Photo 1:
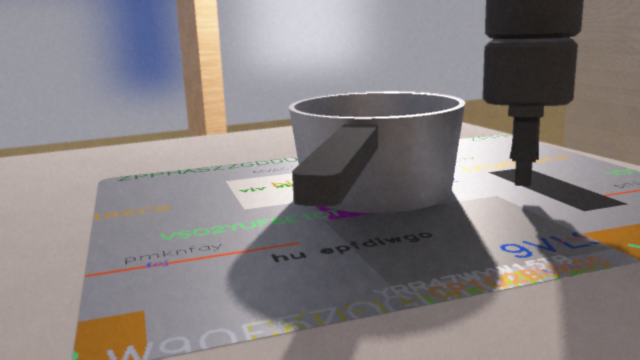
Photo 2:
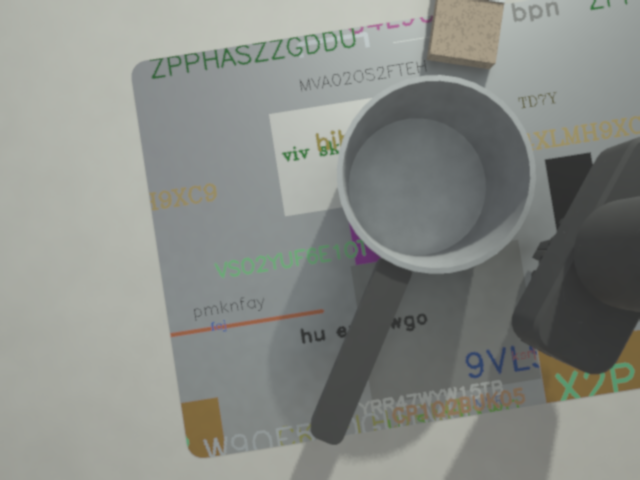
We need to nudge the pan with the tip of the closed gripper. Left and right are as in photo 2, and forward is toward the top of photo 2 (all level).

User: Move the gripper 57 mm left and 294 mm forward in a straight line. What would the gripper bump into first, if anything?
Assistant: The pan
